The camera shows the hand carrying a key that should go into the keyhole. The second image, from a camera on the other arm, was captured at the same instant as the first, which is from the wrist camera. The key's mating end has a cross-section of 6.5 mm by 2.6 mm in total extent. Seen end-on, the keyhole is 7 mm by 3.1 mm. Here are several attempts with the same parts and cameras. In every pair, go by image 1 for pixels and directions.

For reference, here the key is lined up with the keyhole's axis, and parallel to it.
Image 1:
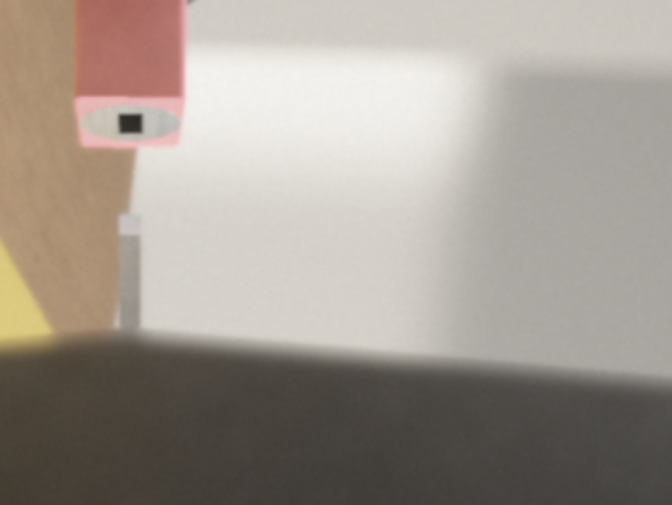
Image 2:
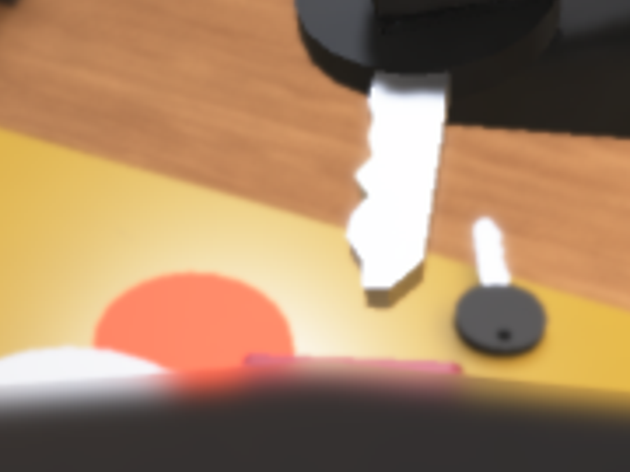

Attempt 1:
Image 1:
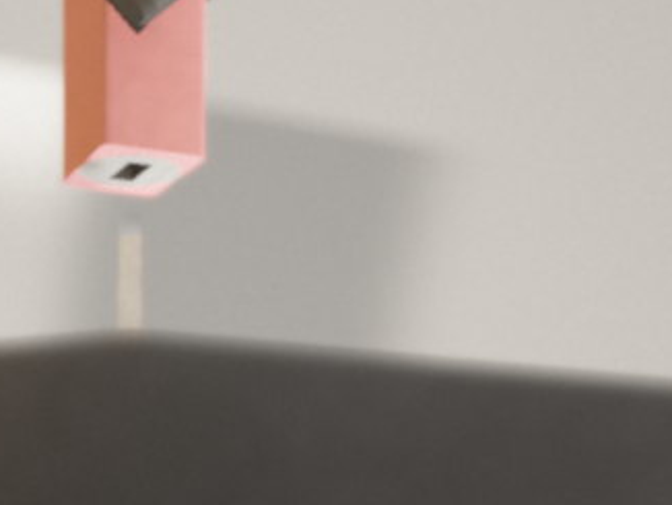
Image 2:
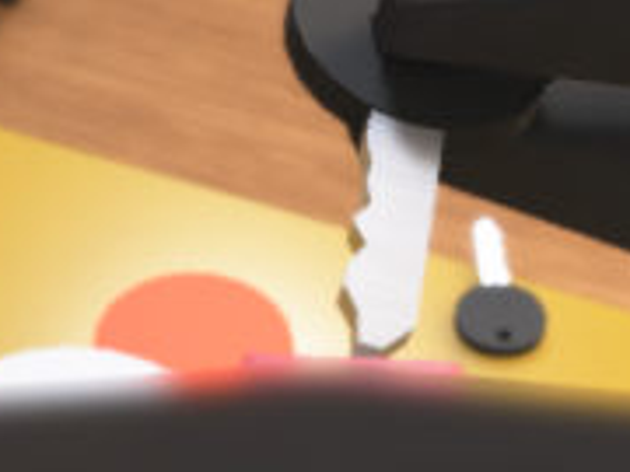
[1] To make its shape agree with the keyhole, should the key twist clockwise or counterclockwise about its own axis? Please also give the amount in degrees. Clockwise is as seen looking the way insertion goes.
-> 20.9° clockwise
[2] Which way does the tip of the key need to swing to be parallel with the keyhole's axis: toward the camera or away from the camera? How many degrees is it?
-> 0.0°
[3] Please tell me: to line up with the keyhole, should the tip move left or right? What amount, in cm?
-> 0.0 cm
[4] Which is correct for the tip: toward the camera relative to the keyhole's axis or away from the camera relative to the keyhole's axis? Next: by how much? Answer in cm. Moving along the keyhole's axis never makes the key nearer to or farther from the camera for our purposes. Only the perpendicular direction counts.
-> 0.0 cm
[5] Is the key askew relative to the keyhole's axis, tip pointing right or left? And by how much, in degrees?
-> 0.0°
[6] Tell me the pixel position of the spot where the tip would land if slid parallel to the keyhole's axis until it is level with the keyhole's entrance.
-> [130, 171]

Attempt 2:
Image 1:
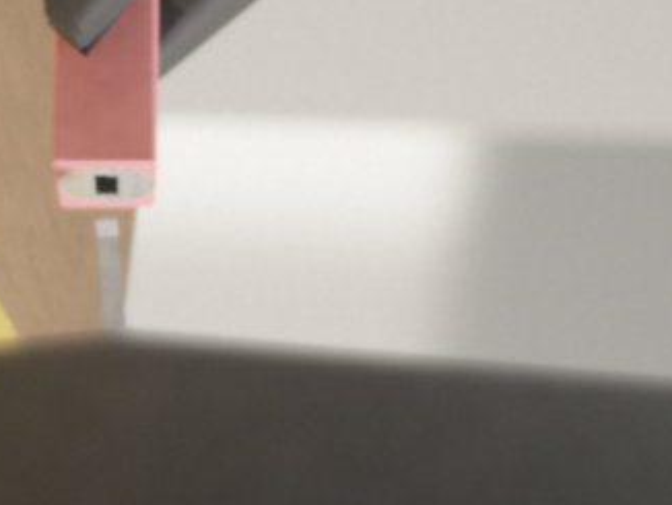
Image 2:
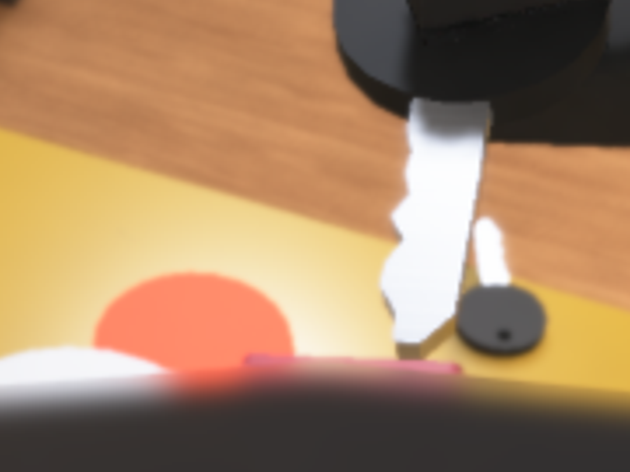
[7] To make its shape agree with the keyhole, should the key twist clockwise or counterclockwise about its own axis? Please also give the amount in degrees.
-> 0.0°
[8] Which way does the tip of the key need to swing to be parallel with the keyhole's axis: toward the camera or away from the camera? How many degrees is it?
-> 2.5° toward
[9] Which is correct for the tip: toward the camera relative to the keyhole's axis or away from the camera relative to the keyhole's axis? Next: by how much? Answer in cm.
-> 0.3 cm toward
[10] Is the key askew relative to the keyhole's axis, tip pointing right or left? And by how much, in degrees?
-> 4.8° left
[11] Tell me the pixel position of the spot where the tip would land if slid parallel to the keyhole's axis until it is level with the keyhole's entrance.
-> [106, 176]

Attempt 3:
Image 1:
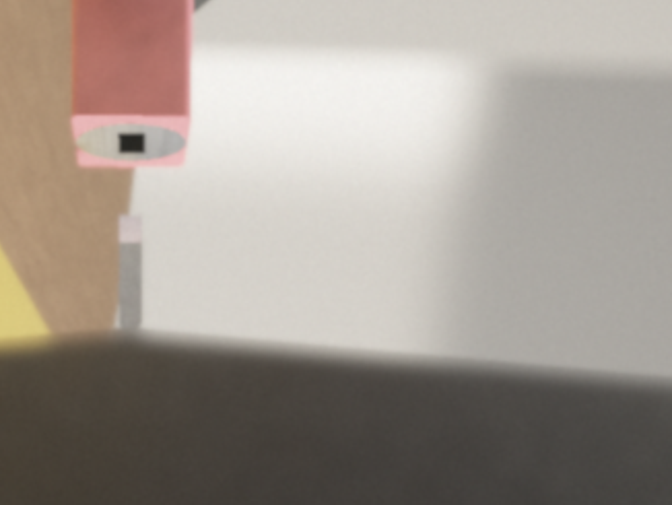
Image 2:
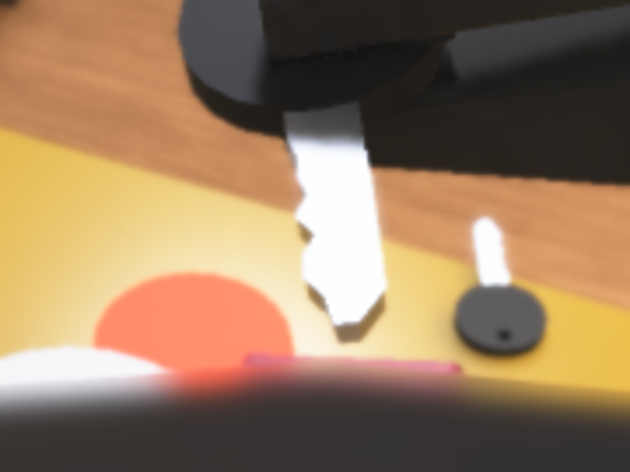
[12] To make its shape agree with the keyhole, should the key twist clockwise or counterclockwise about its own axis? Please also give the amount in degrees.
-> 0.0°
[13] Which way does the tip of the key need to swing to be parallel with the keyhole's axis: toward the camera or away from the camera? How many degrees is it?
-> 13.1° away
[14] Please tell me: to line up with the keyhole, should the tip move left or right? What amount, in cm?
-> 0.0 cm
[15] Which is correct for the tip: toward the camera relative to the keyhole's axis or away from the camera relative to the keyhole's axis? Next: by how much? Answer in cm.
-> 0.2 cm away
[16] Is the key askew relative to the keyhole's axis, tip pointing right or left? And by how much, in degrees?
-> 0.1° right
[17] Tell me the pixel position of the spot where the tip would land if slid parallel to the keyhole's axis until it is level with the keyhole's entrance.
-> [131, 148]

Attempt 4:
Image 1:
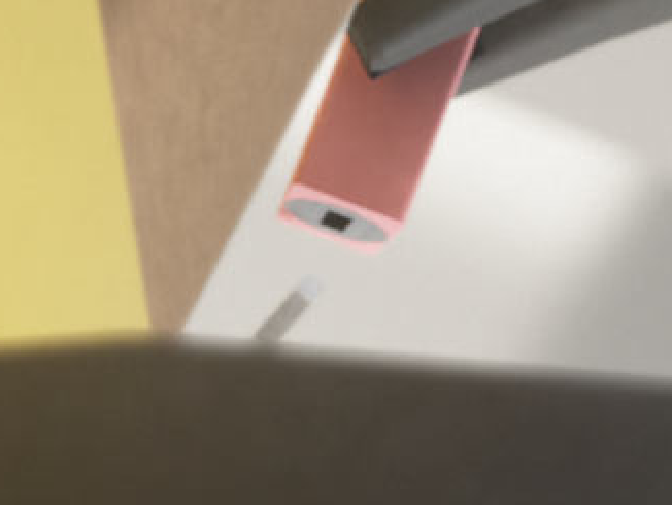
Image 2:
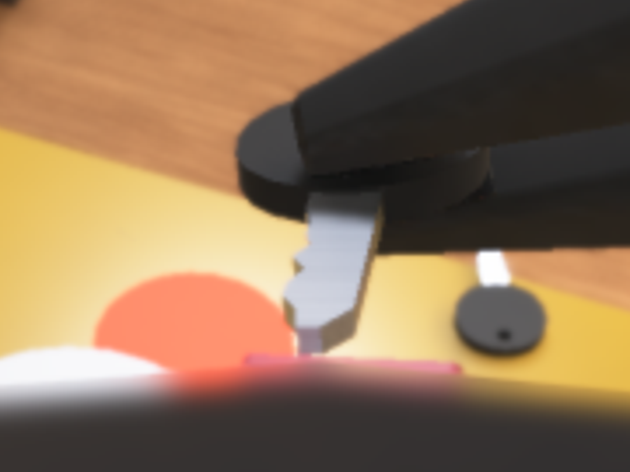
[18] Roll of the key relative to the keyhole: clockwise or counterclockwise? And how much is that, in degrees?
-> 1.3° clockwise
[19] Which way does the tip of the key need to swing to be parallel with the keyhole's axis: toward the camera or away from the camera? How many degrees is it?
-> 0.4° away
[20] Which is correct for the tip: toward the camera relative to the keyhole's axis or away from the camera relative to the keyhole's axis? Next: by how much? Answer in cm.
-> 0.5 cm away
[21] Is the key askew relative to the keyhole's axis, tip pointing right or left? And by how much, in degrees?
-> 20.9° right
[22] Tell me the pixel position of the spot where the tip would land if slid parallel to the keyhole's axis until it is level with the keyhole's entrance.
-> [334, 232]

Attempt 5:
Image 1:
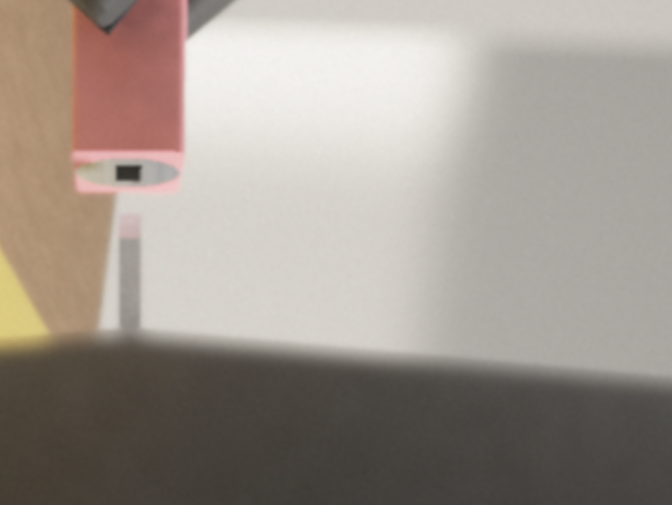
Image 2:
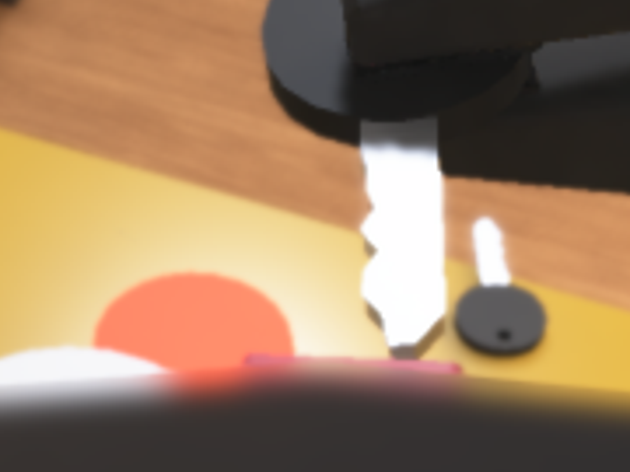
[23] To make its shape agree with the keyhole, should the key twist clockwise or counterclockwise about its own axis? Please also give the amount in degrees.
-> 0.7° clockwise
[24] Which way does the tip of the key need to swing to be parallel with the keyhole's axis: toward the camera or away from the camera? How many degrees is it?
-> 7.6° away
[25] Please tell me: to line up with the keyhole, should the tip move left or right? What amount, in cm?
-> 0.0 cm
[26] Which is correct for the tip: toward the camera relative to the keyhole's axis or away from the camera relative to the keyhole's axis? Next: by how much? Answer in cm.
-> 0.3 cm toward
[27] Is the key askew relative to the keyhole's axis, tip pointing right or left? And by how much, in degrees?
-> 0.1° left
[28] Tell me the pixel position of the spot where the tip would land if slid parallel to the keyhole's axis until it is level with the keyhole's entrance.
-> [129, 166]
